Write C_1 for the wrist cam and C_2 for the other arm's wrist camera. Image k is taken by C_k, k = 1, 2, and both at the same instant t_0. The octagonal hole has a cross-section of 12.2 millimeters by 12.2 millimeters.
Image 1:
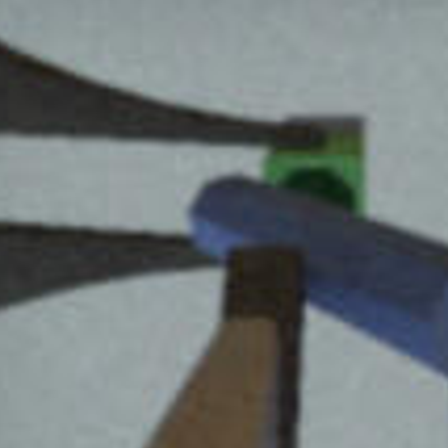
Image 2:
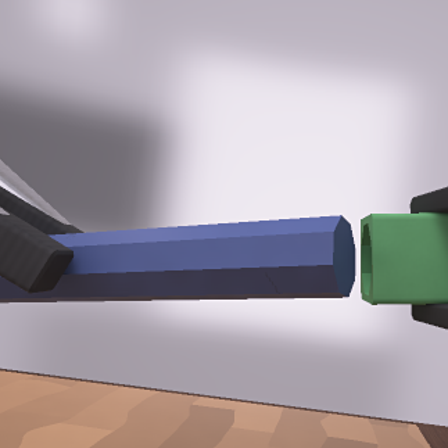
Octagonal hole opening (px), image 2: (366, 259)
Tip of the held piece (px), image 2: (345, 257)
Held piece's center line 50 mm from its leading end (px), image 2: (84, 267)
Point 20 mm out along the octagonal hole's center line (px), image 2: (250, 260)
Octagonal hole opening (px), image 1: (312, 208)
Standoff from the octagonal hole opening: 5 mm
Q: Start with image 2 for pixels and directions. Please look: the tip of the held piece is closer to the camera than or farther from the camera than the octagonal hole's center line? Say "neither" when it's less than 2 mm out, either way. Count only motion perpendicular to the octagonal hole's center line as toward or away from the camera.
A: Closer
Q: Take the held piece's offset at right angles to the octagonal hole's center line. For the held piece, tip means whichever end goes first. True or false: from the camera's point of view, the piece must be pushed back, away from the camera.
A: True
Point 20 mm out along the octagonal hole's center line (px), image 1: (306, 233)
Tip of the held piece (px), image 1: (230, 216)
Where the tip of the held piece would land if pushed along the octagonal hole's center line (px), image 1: (233, 211)
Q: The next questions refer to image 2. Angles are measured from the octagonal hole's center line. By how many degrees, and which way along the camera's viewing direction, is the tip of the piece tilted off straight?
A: 22° toward the camera
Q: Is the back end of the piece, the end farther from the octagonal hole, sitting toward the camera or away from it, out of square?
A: Away from it
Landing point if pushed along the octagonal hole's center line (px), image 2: (376, 256)
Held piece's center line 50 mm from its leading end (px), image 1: (362, 273)
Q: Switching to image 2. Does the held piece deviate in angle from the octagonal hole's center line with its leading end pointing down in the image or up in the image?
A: Up
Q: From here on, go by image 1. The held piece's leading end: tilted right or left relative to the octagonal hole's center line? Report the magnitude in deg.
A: Left, 22 degrees
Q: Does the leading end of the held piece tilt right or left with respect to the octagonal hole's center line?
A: Left
